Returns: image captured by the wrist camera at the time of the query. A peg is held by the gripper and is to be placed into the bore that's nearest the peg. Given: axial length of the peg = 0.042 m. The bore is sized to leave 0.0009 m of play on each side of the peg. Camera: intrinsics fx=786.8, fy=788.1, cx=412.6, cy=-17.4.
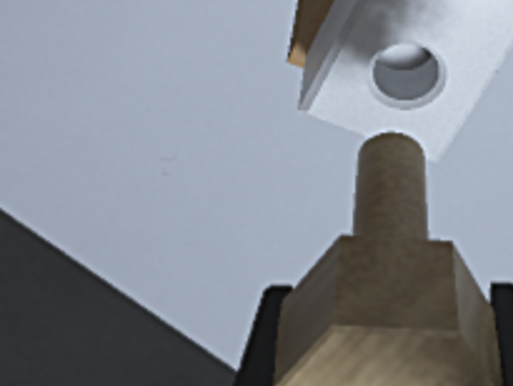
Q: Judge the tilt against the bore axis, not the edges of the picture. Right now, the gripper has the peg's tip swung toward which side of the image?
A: Right
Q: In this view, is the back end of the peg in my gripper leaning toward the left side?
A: Yes
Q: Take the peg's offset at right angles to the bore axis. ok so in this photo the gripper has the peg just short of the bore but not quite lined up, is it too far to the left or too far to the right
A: too far to the left
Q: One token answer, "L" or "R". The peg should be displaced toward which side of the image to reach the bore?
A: R
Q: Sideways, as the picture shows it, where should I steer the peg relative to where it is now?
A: Further right
